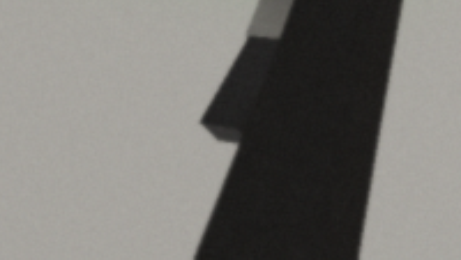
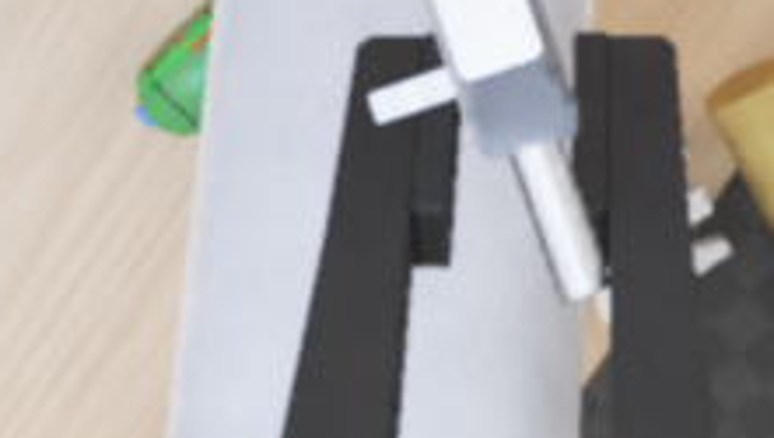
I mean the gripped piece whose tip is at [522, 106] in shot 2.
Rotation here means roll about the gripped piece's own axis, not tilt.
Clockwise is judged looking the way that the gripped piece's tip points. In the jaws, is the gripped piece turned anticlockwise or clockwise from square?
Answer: Anticlockwise
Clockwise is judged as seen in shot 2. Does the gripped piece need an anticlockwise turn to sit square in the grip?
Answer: No
